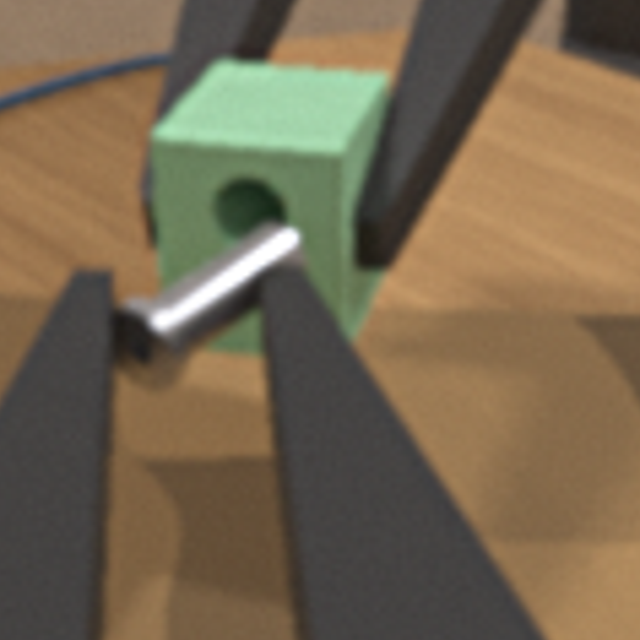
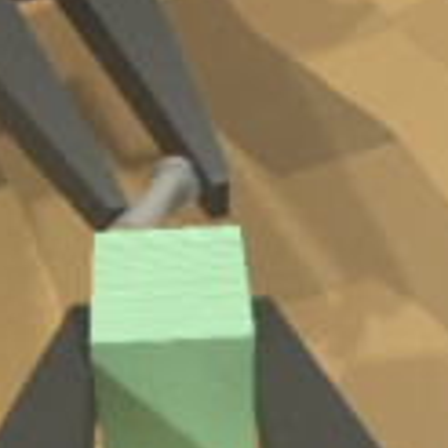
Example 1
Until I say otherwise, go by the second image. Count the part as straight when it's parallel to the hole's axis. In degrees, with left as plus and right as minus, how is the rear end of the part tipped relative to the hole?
-24°
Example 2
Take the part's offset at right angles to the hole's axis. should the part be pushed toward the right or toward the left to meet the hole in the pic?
toward the right
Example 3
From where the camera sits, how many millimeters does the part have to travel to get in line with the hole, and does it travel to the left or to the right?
6 mm, to the right
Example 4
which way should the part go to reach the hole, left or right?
right
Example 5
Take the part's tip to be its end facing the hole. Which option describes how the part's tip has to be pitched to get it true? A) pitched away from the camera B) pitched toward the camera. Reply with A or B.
A
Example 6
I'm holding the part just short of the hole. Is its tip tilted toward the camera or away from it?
Toward the camera.
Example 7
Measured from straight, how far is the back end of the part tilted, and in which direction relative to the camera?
5°, away from the camera
